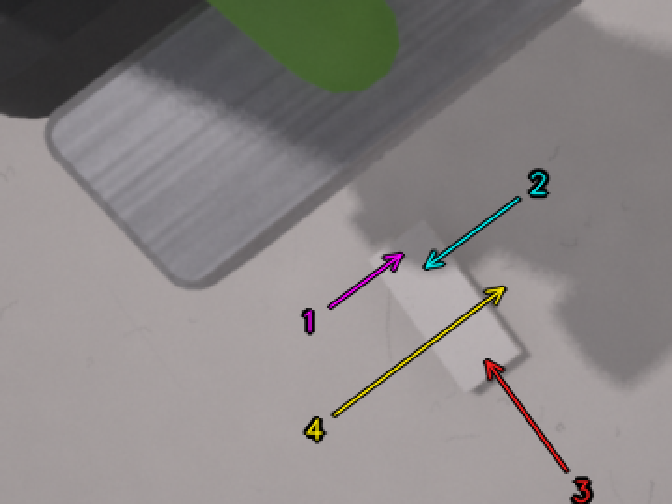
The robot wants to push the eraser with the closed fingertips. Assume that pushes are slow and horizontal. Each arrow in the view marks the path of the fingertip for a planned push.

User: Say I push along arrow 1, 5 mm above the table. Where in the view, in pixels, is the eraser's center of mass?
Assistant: (446, 306)

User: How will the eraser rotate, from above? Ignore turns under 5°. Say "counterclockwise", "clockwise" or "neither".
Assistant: clockwise
